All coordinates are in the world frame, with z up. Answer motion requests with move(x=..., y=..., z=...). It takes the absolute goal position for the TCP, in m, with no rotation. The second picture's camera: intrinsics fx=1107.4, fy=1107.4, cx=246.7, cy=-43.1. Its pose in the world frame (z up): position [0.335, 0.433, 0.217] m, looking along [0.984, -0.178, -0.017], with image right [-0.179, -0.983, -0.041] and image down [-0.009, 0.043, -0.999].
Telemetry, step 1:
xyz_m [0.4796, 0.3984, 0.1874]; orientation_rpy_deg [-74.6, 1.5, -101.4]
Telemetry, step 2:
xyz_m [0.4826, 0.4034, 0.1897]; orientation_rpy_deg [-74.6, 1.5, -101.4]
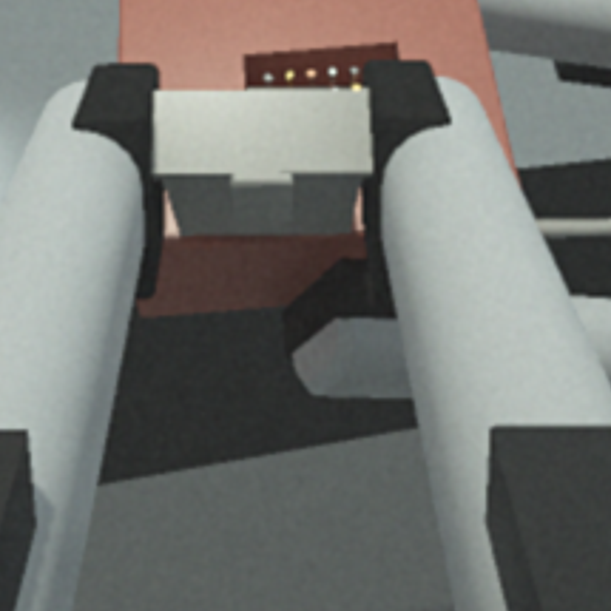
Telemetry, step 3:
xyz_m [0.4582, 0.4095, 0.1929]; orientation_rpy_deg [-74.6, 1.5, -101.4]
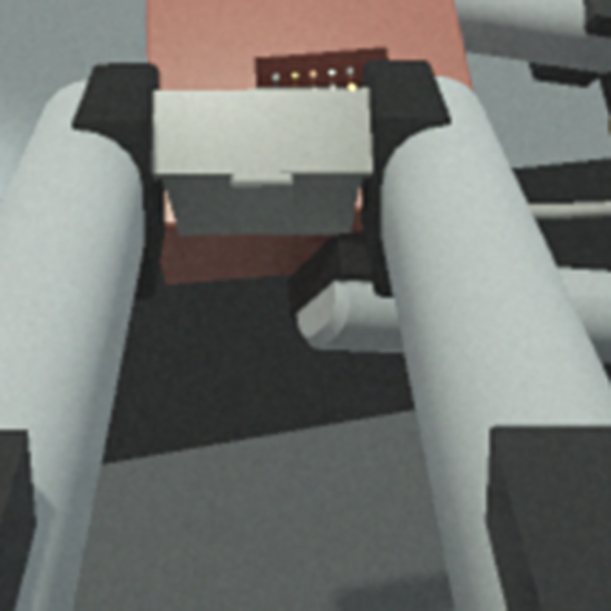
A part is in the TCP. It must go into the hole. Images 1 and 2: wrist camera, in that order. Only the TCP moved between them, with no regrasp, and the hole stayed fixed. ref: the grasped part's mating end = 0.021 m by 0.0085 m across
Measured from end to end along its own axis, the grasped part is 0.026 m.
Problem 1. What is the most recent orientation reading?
[-74.6, 1.5, -101.4]
